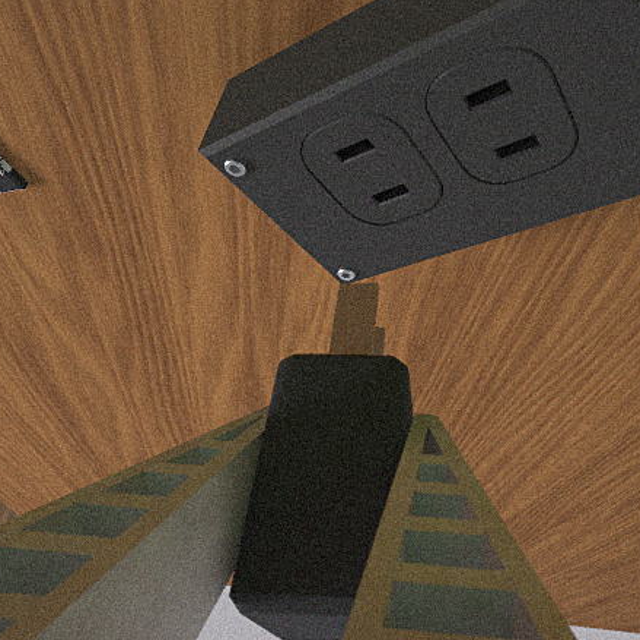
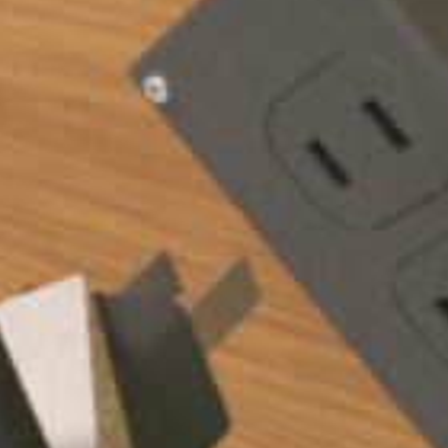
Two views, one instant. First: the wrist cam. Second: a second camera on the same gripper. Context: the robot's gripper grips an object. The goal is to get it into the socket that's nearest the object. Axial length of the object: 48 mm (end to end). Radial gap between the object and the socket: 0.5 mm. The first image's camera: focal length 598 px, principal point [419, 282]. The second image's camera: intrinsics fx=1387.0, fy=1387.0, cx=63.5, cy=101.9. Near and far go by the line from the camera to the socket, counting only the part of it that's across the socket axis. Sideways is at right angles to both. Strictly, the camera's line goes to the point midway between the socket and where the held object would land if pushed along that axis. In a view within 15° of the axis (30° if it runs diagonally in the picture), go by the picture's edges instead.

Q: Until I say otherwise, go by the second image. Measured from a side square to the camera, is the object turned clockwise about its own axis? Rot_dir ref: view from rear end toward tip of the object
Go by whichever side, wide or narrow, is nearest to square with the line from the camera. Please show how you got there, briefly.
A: Across its tip, its midline runs from [202, 248] to [219, 291]
Square to the camera, that would run from [192, 251] to [229, 288]
So it's rolled about 35° clockwise
Answer: Yes
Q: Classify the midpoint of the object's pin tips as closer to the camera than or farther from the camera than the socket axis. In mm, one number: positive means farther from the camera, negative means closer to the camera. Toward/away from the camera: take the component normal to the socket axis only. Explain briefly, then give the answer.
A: The second image: tip at [210, 270], socket at [355, 145]
The first image: tip at [364, 307], socket at [373, 174]
Let g be the gap along the axis, d the offset away from the second image's camera, and s the offset downward in the second image
s ≈ -0.8 mm
In the second image it looks 23.1 mm out along the axis: 0.71 g + 0.7 d = 23.1
In the first image it looks 2.3 mm across the axis (right is positive): 0.73 d + 0.69 s = 2.3
Solving: g = 28.7 mm, d = 3.9 mm
Answer: 3.9
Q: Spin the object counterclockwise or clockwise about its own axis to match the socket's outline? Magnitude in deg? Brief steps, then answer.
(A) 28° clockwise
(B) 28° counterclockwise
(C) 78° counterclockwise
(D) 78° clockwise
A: Across its tip, its midline runs from [202, 248] to [219, 291]
Matched to the socket, that would run from [194, 250] to [227, 289]
So it's rolled about 28° clockwise
Answer: B
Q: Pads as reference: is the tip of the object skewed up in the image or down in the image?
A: Up
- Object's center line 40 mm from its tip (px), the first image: [333, 559]
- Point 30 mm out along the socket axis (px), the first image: [351, 301]
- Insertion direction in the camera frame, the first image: [0.07, -0.80, 0.59]
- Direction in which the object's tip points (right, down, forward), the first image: [0.04, -0.79, 0.61]
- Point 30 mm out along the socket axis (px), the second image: [222, 267]
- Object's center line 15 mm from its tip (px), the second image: [137, 343]
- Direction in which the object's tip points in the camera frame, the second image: [0.63, -0.49, 0.60]
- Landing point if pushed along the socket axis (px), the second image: [336, 154]
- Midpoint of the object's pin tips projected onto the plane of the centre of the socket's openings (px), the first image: [382, 187]
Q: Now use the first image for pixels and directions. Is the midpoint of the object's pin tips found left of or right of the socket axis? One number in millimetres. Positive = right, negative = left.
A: 2.2
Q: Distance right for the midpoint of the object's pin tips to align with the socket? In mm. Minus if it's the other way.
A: -2.2
